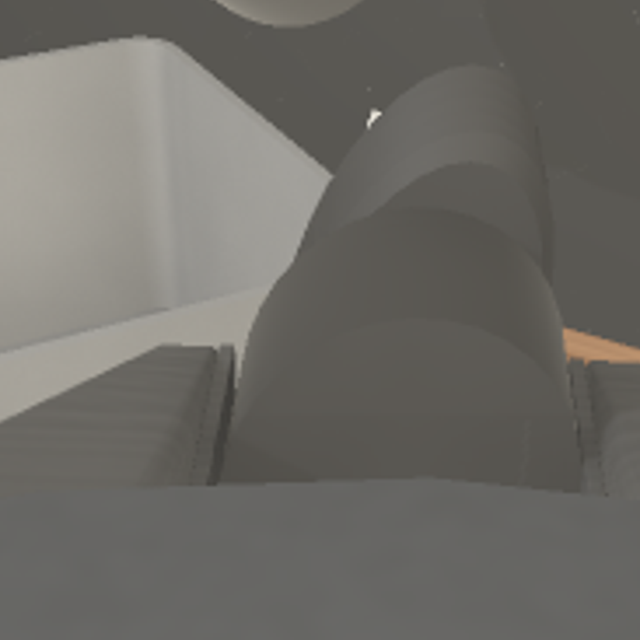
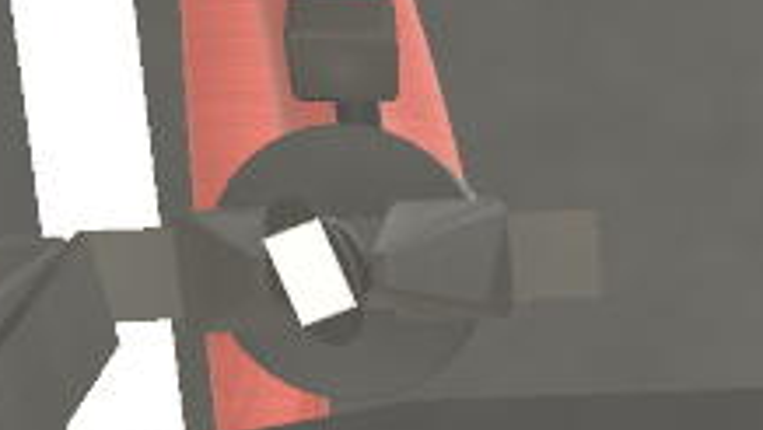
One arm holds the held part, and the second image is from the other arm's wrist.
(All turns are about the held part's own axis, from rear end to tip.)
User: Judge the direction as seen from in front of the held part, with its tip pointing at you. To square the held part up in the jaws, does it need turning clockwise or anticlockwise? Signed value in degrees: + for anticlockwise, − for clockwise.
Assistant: -18
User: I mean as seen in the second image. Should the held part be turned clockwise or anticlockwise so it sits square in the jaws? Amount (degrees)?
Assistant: Clockwise, 18°
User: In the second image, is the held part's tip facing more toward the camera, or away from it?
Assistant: Toward
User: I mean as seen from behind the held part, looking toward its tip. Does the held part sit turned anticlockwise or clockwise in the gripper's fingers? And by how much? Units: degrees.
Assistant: Clockwise, 18°
